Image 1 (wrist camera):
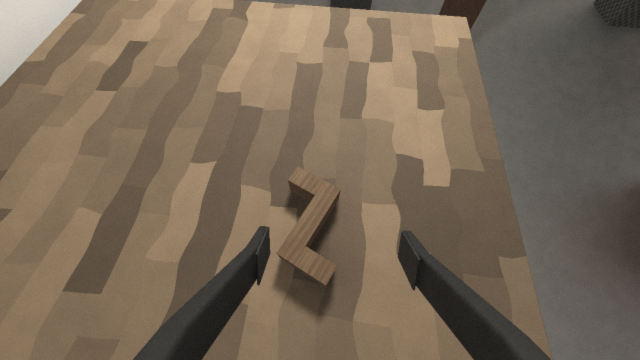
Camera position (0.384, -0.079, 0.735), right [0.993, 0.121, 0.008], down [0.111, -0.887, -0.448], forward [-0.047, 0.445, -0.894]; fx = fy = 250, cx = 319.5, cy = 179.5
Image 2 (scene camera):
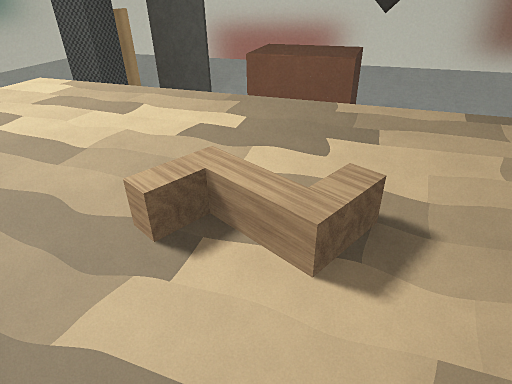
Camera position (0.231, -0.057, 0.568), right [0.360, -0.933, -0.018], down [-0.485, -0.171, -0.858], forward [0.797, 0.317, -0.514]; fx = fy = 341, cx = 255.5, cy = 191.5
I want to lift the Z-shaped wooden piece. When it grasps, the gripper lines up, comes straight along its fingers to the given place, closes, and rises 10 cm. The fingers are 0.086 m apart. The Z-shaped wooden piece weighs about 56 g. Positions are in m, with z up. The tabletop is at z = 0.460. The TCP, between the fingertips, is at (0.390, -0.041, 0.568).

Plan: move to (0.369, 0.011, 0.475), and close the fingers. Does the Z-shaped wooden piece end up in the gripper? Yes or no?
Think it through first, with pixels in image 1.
Open fingertips: (275, 210) and (354, 213)
Their height above the table: 0.015 m
Way in: clear.
The fingers overlap it by 0.029 m from their tips.
Width at the pads: 0.040 m
Once gripped, the pads press on it head-on.
Weight: about 56 g
Center of mass: (310, 223)
The pads can hold that.
Answer: Yes

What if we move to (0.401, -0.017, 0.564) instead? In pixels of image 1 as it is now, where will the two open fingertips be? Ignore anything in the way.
(292, 210) and (412, 214)

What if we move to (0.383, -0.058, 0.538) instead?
(262, 272) and (378, 275)
